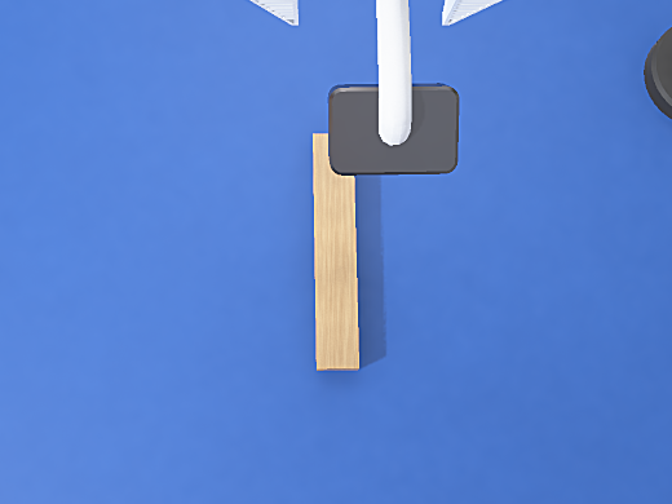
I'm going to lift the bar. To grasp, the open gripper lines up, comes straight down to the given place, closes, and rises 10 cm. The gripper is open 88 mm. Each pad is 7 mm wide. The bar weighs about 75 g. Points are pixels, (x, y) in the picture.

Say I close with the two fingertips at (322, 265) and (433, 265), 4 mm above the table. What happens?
A finger hits the bar on the way in.
